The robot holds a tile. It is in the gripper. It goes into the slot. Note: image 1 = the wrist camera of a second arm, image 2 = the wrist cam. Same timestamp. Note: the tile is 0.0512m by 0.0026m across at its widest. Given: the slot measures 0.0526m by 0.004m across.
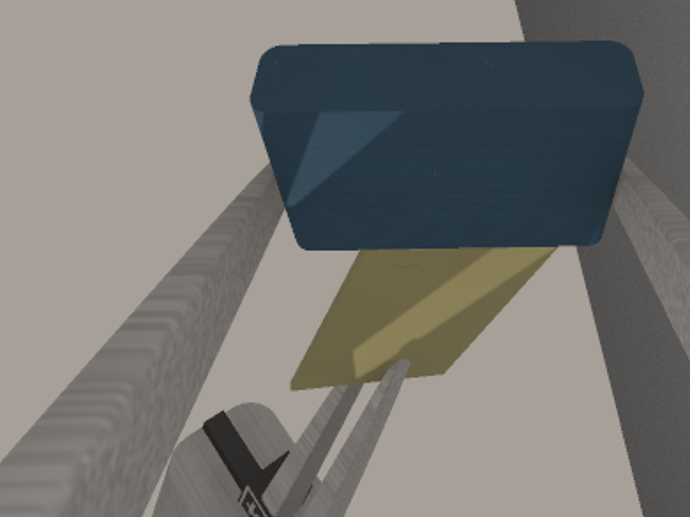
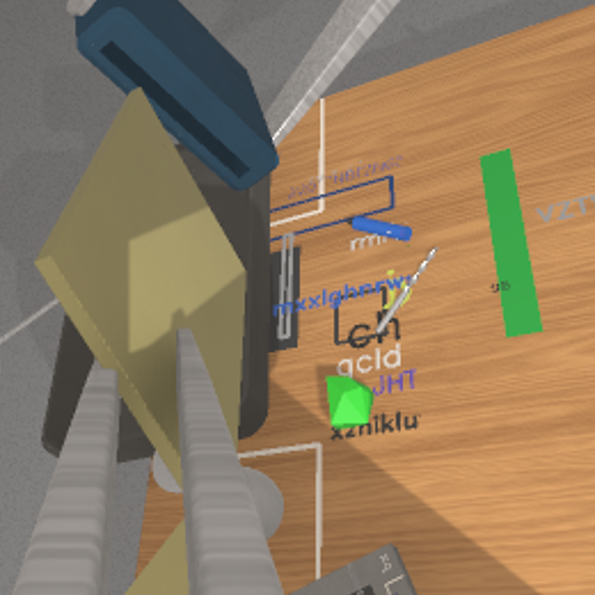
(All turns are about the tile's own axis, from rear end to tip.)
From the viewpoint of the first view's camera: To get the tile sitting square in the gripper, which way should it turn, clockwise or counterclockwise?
counterclockwise
